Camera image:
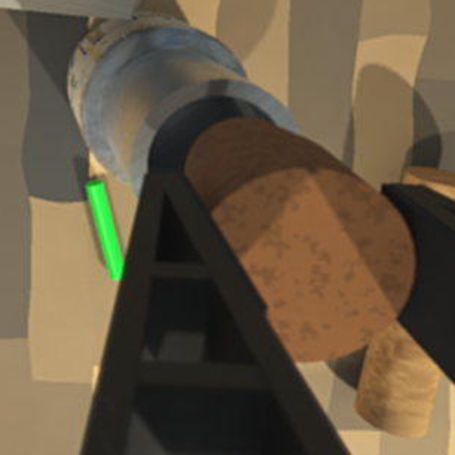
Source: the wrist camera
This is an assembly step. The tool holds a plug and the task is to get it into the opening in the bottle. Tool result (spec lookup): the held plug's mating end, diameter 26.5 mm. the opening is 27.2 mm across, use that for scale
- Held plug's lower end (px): [242, 170]
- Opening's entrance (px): [216, 163]
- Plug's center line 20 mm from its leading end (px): [266, 211]
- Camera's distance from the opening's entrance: 15.5 cm
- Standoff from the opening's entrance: 8.4 mm
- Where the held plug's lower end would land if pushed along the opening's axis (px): [228, 157]
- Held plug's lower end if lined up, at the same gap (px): [229, 176]
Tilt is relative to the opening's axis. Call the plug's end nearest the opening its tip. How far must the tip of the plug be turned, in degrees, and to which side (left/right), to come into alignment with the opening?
6 degrees, left
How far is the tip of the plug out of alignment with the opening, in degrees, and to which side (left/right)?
6 degrees, right
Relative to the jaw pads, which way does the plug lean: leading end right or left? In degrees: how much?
6 degrees right
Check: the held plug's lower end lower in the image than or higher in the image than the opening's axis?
Higher
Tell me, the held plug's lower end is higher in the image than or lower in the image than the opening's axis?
Higher
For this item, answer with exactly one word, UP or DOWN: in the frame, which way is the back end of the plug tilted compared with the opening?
DOWN
